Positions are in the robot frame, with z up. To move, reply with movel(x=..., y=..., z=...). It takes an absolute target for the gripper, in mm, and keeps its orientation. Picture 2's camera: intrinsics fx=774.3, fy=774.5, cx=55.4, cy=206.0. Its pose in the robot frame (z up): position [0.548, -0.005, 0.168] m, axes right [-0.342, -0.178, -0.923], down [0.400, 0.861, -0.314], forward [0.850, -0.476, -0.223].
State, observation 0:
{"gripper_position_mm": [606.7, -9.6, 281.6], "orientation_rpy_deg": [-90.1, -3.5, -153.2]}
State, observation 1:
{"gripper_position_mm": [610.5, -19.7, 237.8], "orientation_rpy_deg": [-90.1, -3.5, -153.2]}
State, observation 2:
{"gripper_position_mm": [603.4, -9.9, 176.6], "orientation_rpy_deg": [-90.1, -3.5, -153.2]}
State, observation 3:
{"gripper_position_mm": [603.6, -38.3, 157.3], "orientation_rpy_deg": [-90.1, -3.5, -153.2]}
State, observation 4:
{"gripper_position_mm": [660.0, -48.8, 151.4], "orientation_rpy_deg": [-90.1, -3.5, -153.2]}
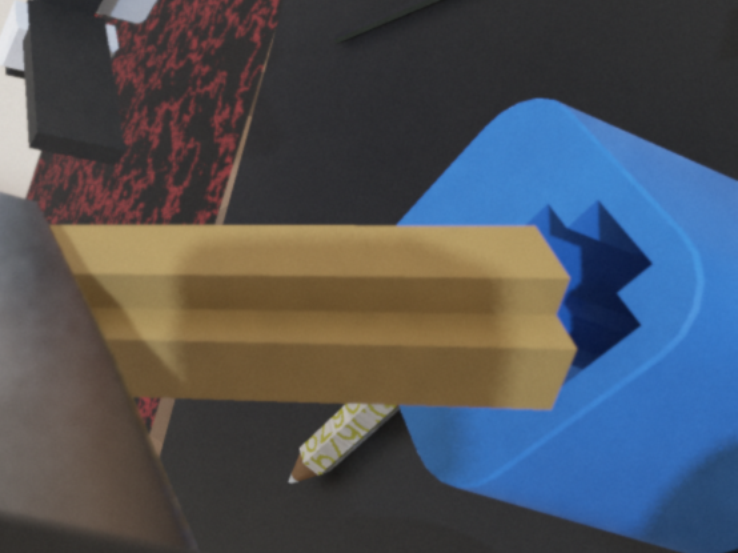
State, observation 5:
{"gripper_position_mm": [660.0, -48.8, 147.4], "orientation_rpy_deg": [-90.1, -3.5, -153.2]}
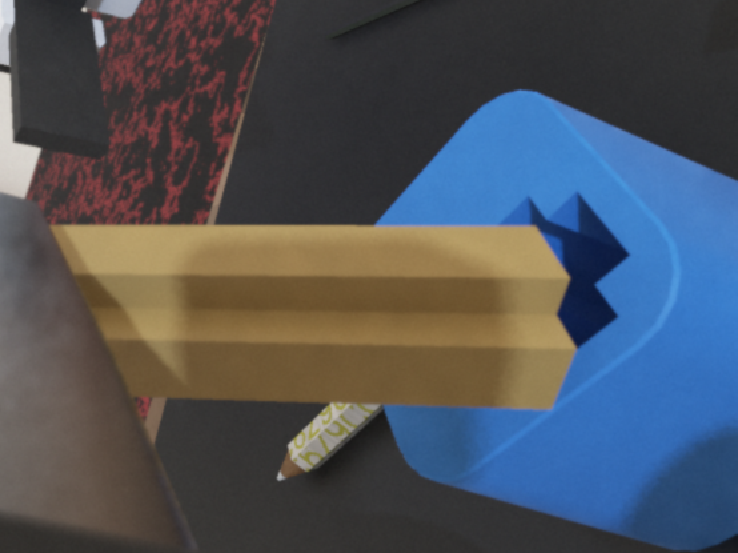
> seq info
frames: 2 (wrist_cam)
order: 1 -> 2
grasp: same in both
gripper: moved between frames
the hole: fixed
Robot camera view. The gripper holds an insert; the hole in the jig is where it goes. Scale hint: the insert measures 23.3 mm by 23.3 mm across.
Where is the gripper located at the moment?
[660.0, -48.8, 147.4]
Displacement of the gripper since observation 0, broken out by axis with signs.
[53.3, -39.2, -134.2]
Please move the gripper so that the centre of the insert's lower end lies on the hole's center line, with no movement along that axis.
movel(x=665.1, y=-58.4, z=147.4)
